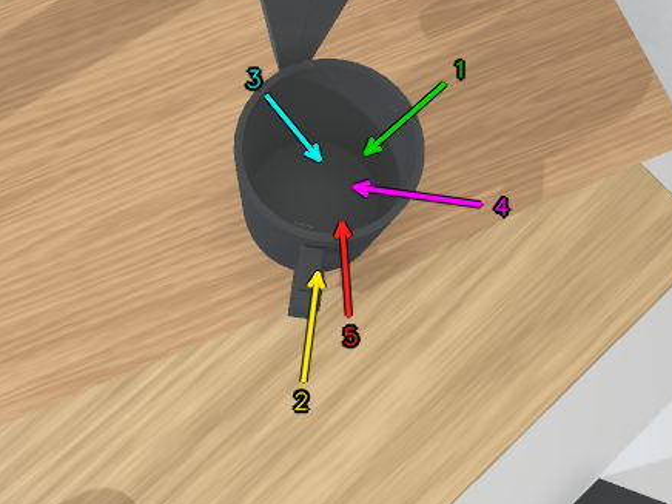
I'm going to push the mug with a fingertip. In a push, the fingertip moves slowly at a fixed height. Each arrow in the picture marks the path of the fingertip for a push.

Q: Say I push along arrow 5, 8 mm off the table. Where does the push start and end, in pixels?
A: From (348, 314) to (342, 223)

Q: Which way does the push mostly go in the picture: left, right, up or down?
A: up

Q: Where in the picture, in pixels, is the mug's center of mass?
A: (317, 195)

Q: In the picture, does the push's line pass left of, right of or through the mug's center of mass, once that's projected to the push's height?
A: Right of it

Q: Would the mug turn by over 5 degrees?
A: Yes
